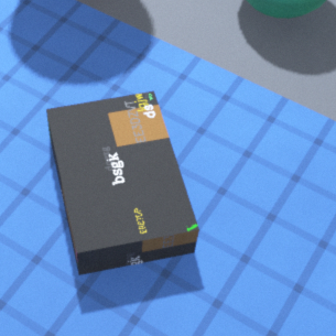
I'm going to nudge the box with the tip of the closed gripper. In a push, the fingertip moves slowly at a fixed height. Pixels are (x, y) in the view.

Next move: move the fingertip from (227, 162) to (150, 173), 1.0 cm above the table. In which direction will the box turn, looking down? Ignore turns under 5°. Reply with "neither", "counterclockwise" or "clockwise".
neither
